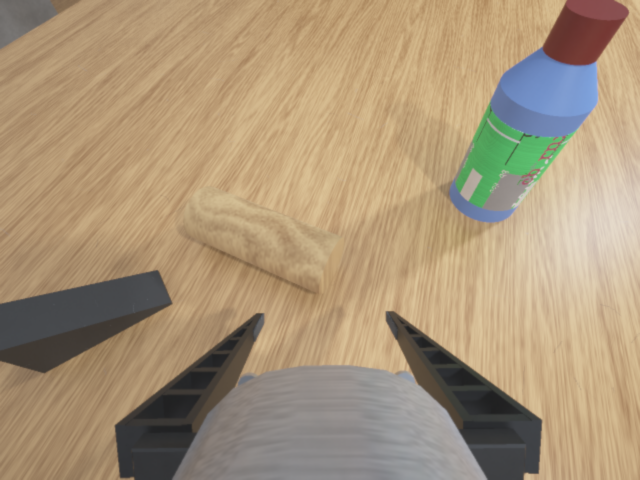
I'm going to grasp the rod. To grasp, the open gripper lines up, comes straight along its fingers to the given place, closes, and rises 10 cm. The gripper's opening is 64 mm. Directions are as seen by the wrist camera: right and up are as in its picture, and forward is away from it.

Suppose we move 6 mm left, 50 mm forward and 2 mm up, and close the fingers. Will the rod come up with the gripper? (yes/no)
no

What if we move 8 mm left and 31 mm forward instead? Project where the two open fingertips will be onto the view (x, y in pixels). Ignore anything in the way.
(259, 305) and (361, 304)

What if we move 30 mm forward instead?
(272, 306) and (375, 304)
